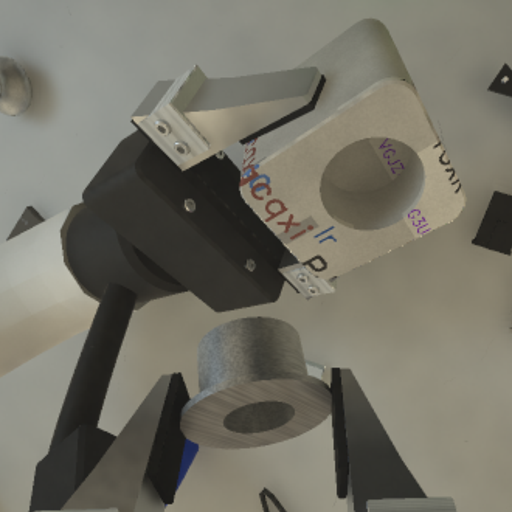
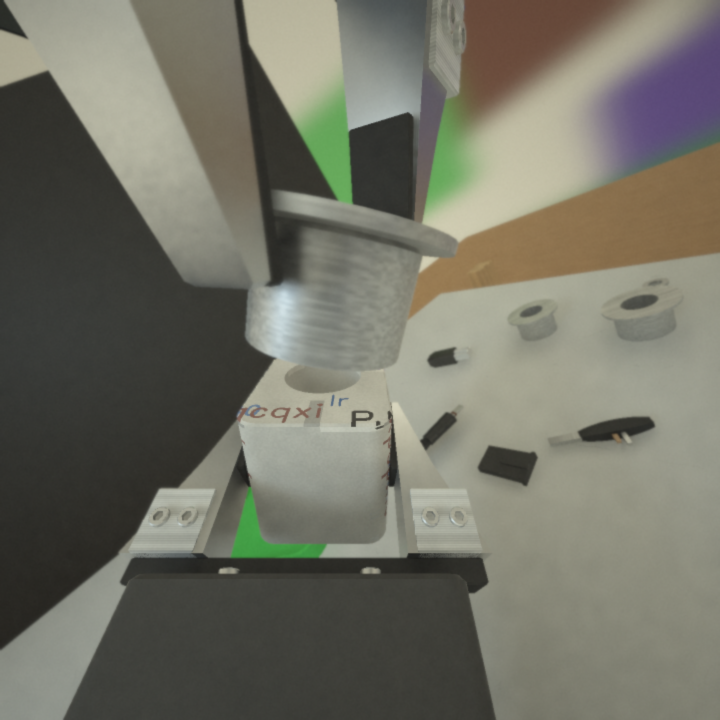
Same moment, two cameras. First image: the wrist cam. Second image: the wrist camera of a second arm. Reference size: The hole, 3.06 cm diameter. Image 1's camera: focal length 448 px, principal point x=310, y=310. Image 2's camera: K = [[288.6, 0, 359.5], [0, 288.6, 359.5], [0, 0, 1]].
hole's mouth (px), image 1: x=372, y=187
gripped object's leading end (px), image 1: x=249, y=348
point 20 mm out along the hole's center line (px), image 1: x=381, y=229
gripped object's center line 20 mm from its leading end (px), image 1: x=258, y=409
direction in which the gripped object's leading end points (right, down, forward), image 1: [-0.20, -0.78, 0.59]
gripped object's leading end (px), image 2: x=325, y=342
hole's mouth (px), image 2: x=323, y=374
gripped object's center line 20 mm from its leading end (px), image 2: x=341, y=238
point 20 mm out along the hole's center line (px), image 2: x=320, y=326
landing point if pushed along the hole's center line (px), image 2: x=331, y=462
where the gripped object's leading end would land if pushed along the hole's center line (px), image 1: x=255, y=275
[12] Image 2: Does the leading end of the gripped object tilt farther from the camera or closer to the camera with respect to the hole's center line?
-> closer
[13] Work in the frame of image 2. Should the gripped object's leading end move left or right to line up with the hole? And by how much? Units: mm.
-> left, 1.0 mm
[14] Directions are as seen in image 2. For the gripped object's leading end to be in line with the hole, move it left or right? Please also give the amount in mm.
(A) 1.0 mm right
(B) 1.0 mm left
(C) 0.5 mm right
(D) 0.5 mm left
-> B
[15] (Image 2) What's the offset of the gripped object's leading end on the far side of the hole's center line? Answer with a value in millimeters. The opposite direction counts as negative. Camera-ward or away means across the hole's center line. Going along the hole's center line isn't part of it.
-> -49.8
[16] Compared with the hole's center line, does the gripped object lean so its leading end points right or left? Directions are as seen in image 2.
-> left
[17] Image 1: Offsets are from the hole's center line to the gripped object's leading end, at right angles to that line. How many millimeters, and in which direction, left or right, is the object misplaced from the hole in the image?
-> 37.7 mm, left
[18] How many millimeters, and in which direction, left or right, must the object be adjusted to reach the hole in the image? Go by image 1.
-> 37.7 mm, right
